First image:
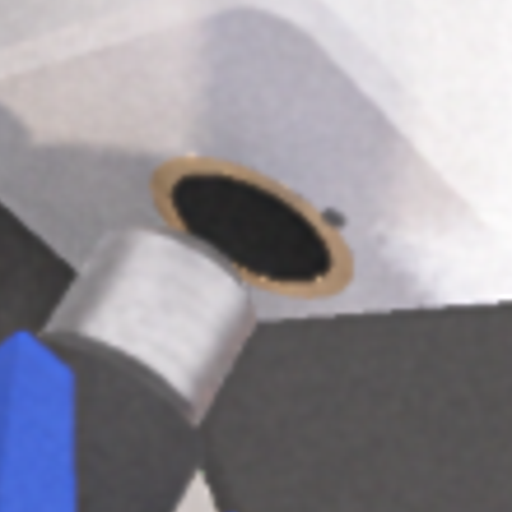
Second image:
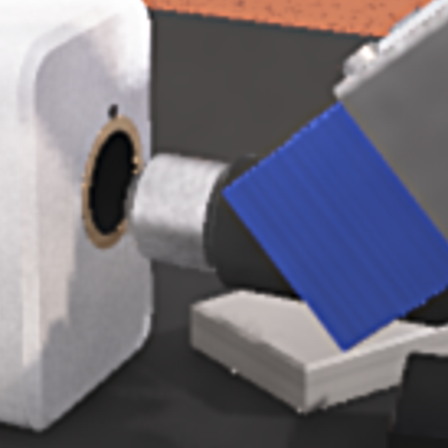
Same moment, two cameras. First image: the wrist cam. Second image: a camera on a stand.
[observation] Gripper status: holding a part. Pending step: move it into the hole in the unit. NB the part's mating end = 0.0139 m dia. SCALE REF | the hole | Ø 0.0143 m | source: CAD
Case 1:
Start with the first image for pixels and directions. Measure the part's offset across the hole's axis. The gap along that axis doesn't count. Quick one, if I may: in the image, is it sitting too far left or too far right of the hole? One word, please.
left
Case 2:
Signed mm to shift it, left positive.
-2.9 mm
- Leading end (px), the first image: (187, 263)
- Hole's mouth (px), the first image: (250, 229)
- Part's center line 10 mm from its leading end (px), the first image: (128, 365)
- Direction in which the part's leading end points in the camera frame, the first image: [0.48, -0.81, 0.34]
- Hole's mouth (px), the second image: (112, 182)
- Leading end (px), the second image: (141, 203)
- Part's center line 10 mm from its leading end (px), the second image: (211, 216)
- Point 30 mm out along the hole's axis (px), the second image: (325, 218)
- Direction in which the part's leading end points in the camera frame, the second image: [-0.86, -0.10, 0.50]
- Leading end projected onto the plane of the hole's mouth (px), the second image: (103, 197)
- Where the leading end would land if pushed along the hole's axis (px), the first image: (219, 209)
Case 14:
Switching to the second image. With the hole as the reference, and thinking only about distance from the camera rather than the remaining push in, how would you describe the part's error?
Closer to the camera than the target
